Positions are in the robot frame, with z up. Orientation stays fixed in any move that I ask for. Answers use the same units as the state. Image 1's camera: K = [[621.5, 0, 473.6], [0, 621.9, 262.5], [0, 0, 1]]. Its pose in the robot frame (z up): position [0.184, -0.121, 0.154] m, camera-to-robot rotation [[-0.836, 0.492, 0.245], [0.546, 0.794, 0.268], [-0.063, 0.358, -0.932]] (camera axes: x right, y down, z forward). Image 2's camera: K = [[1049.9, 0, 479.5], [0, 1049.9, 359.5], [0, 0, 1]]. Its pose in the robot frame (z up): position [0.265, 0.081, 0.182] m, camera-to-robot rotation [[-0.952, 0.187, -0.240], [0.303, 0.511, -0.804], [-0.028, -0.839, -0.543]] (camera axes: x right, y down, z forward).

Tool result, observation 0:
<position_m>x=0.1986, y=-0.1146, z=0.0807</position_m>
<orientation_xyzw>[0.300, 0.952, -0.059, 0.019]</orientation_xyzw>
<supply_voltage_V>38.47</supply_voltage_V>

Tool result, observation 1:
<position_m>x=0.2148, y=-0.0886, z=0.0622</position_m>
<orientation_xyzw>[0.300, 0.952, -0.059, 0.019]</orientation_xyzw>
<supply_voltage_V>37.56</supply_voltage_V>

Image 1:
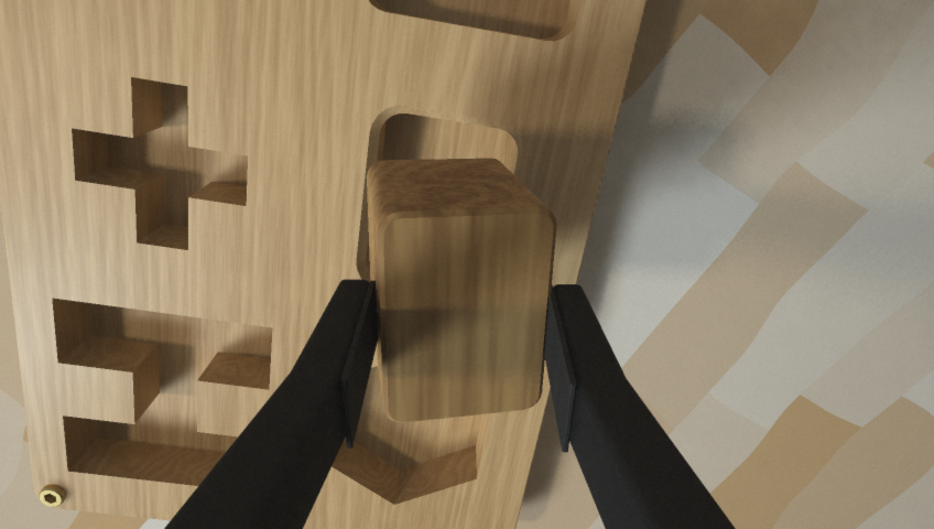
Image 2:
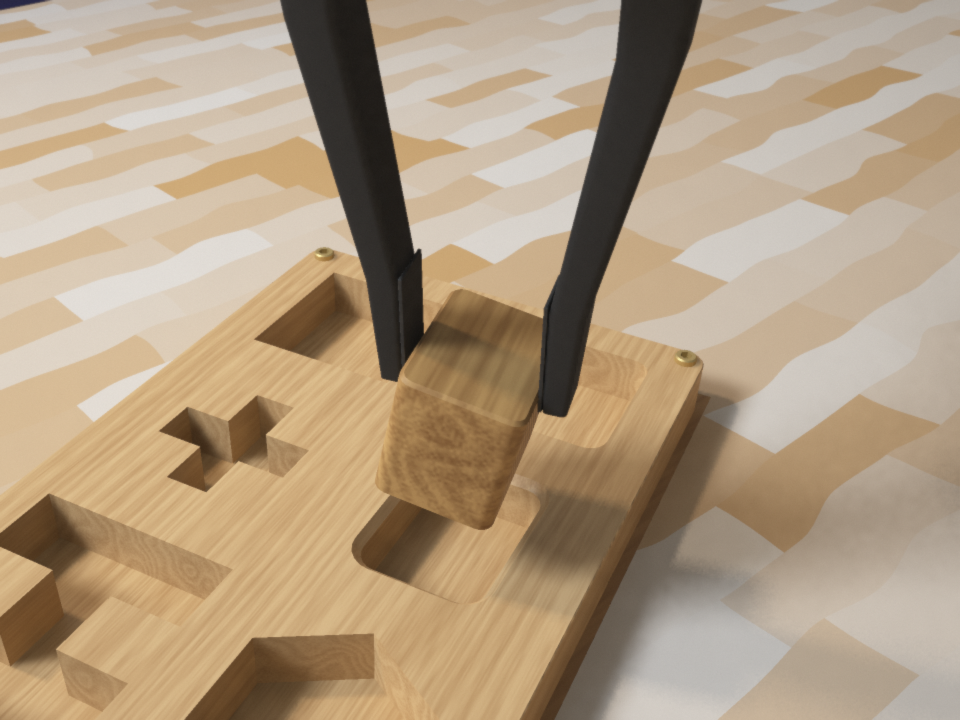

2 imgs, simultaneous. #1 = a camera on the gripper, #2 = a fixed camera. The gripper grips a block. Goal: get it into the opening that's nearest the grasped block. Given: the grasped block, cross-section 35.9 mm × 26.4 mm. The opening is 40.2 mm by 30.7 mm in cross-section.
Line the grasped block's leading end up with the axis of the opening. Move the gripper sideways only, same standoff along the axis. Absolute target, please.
x=0.2142, y=-0.0898, z=0.0622
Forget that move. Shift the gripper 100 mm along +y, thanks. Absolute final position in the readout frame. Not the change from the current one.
x=0.2148, y=0.0114, z=0.0622
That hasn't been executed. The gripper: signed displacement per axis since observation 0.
x=0.0162, y=0.0260, z=-0.0185
